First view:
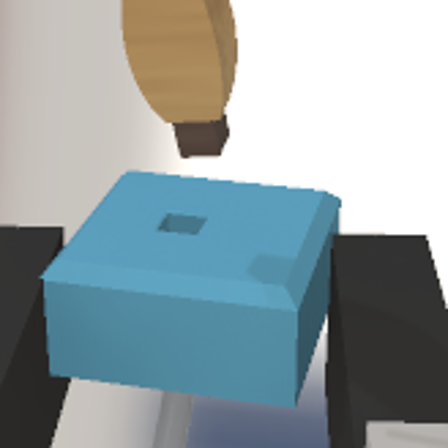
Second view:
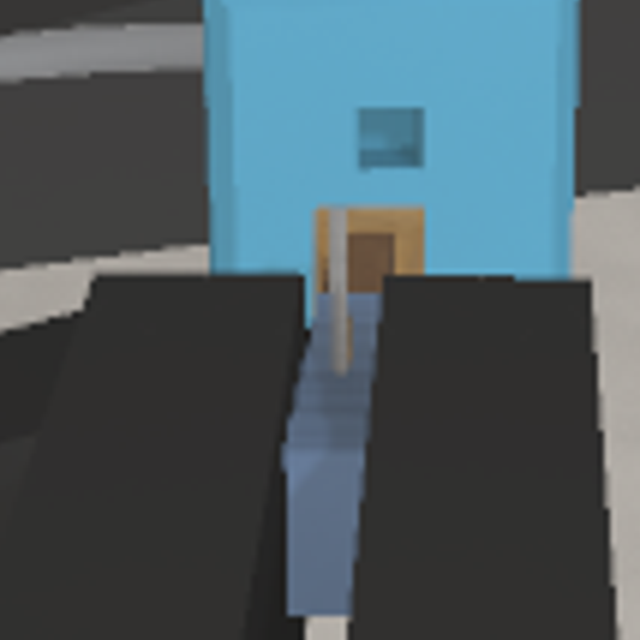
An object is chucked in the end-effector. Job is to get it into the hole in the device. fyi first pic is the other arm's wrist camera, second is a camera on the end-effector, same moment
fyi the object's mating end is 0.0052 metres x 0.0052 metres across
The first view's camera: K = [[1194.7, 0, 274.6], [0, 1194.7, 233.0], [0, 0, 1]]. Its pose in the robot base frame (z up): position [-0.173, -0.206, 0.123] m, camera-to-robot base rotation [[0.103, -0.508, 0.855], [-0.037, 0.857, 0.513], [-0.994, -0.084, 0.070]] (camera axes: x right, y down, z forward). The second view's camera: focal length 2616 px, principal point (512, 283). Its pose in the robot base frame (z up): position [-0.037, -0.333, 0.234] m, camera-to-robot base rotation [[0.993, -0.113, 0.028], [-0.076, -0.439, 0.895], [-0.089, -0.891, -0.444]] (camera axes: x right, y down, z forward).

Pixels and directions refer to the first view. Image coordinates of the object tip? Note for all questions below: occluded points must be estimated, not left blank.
(205, 147)
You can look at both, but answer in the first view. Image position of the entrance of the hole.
(182, 222)
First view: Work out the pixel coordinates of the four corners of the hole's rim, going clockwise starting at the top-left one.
(168, 211), (207, 216), (196, 234), (156, 229)
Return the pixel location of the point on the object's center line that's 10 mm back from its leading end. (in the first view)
(189, 75)
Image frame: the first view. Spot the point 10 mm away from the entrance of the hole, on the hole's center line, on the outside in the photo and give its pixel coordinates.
(180, 152)
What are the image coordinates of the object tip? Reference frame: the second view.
(378, 237)
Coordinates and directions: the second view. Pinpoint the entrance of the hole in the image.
(389, 139)
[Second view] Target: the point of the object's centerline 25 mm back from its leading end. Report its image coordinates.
(363, 322)
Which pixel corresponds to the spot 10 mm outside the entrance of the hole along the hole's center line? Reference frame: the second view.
(400, 183)
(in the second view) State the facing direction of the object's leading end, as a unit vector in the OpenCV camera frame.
[-0.01, -0.26, 0.96]
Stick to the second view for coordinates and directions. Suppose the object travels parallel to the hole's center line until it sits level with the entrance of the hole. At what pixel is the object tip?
(366, 183)
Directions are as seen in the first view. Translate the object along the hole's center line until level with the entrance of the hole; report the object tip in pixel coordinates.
(206, 232)
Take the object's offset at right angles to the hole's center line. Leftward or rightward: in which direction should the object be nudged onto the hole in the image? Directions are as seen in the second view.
Rightward
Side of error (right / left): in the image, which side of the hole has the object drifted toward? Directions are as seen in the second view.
Left
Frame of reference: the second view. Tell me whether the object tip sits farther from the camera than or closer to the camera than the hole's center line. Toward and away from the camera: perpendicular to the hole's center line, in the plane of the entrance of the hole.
farther
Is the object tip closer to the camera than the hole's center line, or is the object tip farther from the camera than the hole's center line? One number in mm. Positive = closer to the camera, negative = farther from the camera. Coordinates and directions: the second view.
-3.4
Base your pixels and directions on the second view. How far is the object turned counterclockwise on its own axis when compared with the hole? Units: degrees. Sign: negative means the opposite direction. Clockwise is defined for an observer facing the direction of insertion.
0
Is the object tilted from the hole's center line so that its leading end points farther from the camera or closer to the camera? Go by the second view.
farther
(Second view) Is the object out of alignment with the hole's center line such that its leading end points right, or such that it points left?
right
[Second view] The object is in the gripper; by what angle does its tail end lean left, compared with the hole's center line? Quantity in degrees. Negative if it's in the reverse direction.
5
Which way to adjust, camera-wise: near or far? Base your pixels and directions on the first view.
Far.
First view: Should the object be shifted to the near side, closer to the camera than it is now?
No
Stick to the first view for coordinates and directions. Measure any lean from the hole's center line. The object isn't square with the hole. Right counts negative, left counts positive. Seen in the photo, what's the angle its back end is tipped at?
10°
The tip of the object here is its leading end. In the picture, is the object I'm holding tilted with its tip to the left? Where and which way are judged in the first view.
No
